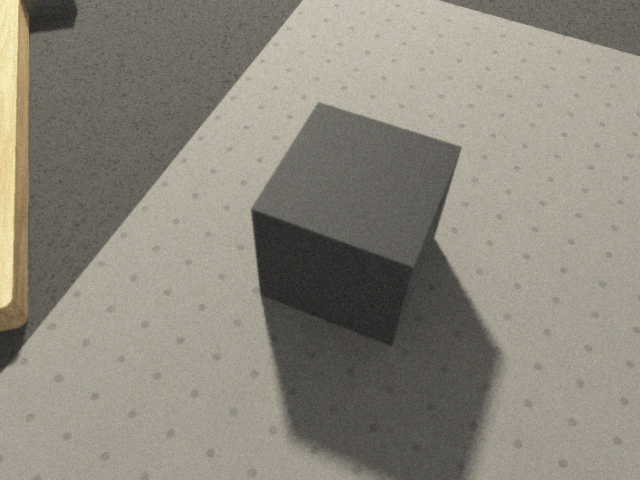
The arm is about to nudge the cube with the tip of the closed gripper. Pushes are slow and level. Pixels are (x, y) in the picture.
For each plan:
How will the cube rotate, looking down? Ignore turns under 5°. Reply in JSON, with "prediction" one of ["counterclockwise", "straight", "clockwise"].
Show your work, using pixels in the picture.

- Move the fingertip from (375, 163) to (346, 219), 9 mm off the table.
Center of mass: (355, 225)
Looking along the push, its line passes 8 mm right of the center of mass.
Pushing on the right turns it counterclockwise.
Answer: {"prediction": "counterclockwise"}
